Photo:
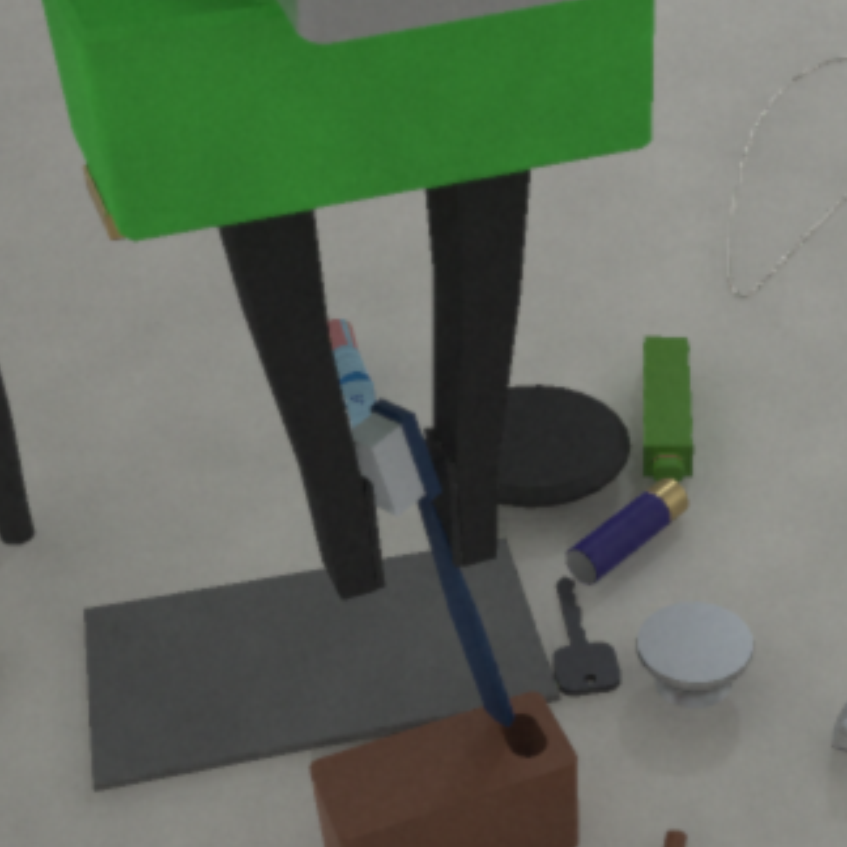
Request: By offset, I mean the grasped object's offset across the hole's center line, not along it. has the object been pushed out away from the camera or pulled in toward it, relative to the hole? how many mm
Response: pushed out away from the camera, 4.7 mm
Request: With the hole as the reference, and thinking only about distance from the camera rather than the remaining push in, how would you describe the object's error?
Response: Further from the camera than the target
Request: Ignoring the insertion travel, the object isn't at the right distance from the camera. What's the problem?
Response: It's too far from the camera.
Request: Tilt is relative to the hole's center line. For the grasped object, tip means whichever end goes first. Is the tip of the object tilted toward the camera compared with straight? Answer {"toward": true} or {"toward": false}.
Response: {"toward": false}
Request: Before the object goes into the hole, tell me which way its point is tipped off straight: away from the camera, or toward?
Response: Away
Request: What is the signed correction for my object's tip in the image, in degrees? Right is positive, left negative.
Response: -10°
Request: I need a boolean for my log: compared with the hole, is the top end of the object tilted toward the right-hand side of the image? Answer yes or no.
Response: no
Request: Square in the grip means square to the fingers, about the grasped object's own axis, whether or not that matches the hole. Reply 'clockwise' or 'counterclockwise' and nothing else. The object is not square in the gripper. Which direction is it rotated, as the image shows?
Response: counterclockwise
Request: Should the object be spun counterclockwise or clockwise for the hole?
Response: Clockwise
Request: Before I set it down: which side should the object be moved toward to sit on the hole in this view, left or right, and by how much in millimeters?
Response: Right, 5.4 millimeters
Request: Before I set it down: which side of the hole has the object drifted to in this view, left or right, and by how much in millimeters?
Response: Left, 5.4 millimeters
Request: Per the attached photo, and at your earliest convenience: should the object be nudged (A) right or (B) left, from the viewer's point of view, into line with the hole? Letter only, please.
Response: A
